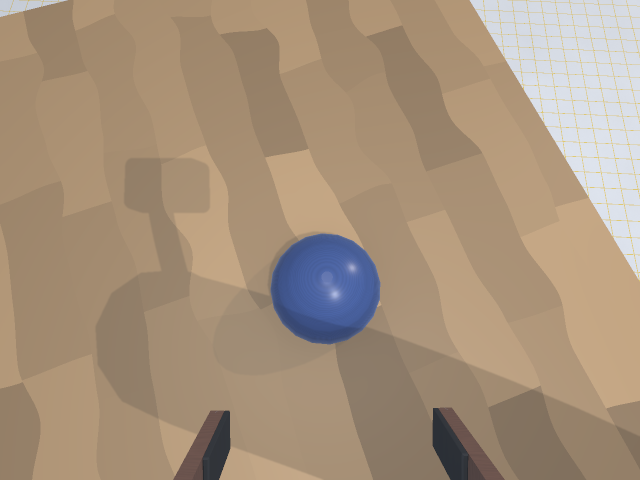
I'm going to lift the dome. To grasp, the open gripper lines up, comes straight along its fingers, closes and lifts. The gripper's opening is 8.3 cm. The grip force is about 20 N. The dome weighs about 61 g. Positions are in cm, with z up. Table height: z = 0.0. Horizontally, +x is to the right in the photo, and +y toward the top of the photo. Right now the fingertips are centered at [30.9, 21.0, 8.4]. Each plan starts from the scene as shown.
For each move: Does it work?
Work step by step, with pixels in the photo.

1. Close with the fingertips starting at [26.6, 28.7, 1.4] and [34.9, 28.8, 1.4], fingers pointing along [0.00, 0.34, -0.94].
Open fingertips: [260, 276] and [389, 275]
Their height above the table: 1.4 cm
Way in: clear.
The fingers overlap it by 2.5 cm from their tips.
Width at the pads: 6.8 cm
Once gripped, the pads press on it about 20° from head-on.
Weight: about 61 g
Center of mass: [325, 284]
The pads can hold that.
Answer: Yes

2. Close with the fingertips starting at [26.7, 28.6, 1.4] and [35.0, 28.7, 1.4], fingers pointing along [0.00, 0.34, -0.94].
Open fingertips: [261, 278] and [390, 277]
Their height above the table: 1.4 cm
Way in: clear.
The fingers overlap it by 2.5 cm from their tips.
Width at the pads: 6.8 cm
Once gripped, the pads press on it about 20° from head-on.
Weight: about 61 g
Center of mass: [325, 284]
The pads can hold that.
Answer: Yes
